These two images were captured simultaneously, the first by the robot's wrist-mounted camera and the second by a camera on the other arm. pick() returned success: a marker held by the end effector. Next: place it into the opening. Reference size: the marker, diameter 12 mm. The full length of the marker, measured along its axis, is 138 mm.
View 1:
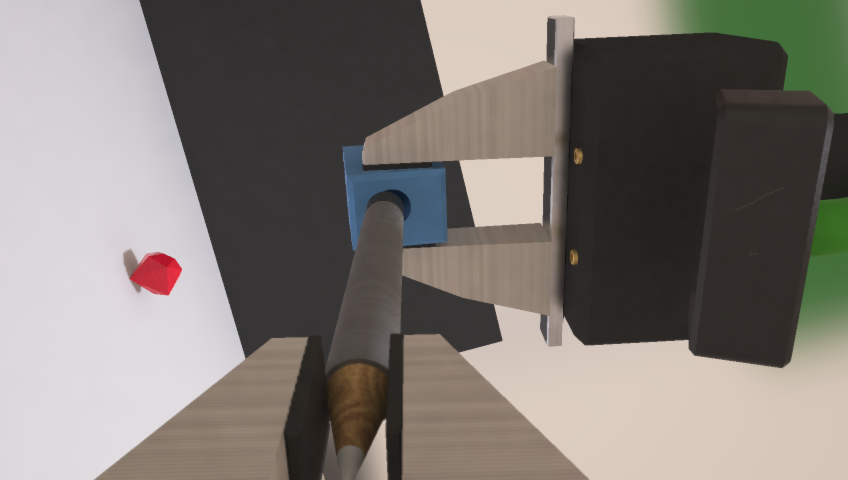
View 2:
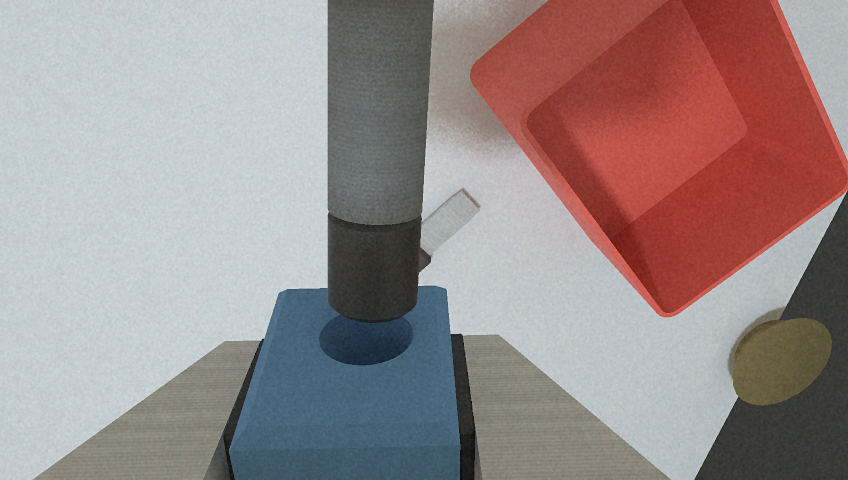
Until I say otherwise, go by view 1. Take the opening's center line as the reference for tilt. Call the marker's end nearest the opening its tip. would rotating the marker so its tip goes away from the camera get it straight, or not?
no
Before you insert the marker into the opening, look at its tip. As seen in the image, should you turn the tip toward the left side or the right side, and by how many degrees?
The left side, 5.7 degrees
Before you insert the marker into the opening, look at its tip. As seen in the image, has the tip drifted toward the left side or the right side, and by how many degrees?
The right side, 5.7 degrees
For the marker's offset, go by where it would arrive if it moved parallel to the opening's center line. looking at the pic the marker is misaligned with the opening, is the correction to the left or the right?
to the right
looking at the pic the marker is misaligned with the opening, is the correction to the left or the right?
to the right
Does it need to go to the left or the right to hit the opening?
right
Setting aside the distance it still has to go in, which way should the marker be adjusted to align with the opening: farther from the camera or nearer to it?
Farther
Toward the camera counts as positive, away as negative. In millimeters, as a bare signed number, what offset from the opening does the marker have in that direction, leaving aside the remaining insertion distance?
1.4
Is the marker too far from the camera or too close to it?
Too close to the camera, by 1.4 mm.
